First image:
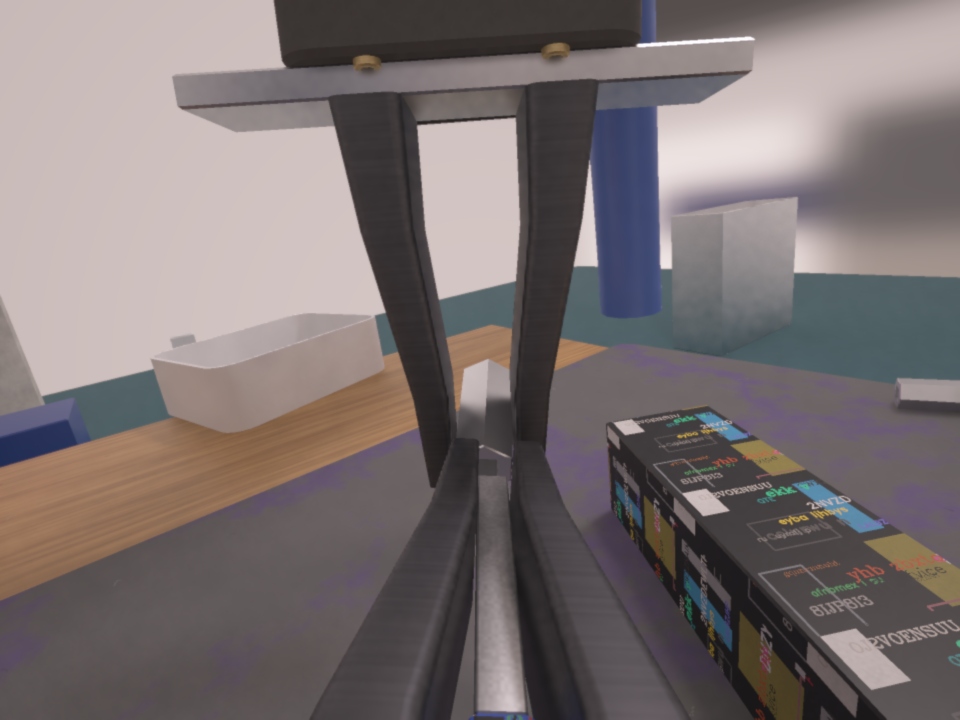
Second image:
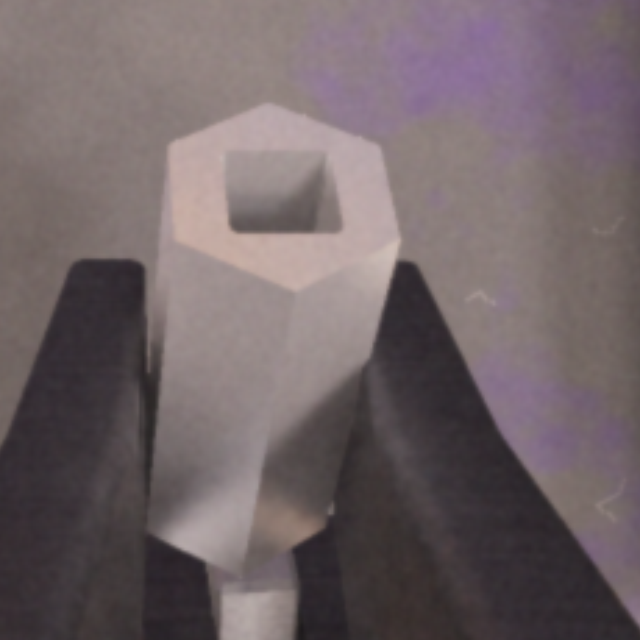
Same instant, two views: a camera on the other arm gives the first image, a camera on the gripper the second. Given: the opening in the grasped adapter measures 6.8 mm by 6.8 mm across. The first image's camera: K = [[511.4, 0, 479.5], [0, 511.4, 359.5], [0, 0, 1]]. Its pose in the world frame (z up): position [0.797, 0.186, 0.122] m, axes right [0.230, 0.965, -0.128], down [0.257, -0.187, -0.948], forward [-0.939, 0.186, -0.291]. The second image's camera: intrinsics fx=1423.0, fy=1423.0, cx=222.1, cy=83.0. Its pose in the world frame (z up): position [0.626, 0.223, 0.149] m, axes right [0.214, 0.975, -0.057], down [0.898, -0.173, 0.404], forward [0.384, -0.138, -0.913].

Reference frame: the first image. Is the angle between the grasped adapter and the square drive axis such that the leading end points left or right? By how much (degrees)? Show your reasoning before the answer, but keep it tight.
Leading end at (482, 469)
30 mm back along its center line: (487, 386)
If it were straight, that would be at (482, 413)
The difference has a component of 5.4 px right
At about 3.57 px/mm, that's 5.4 / 3.57 = 1.5 mm
Its back end leans asin(1.5 / 30) = 3° that way, so its leading end points left
Answer: 3° left
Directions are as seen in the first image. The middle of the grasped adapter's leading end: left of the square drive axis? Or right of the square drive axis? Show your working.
Leading end at (482, 469), square drive at (491, 487)
Gap along the axis ≈ 7.2 mm
Pushed straight on, it lands at (483, 486)
Its miss has a component of 8.8 px left
Scale that way ≈ 4.65 px/mm
Offset = 8.8 / 4.65 = 1.9 mm
Answer: left
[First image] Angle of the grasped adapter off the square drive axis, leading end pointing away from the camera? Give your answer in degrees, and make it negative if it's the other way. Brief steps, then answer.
Leading end at (482, 469)
30 mm back along its center line: (487, 386)
If it were straight, that would be at (482, 413)
The difference has a component of 29.0 px closer to the camera
At about 3.29 px/mm, that's 29.0 / 3.29 = 8.8 mm
Its back end leans asin(8.8 / 30) = 17° that way, so its leading end points farther from the camera
Answer: 17
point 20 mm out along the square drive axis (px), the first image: (490, 442)
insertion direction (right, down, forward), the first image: [0.00, 0.33, -0.95]
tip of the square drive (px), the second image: (253, 555)
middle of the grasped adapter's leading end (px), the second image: (231, 485)
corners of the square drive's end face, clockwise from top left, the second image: (215, 533), (282, 529), (293, 579), (223, 583)
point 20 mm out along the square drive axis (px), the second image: (262, 343)
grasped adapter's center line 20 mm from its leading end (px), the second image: (259, 320)
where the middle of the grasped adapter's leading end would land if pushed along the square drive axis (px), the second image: (229, 557)
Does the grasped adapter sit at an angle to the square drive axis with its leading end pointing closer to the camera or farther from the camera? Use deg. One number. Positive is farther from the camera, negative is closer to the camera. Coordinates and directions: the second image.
17
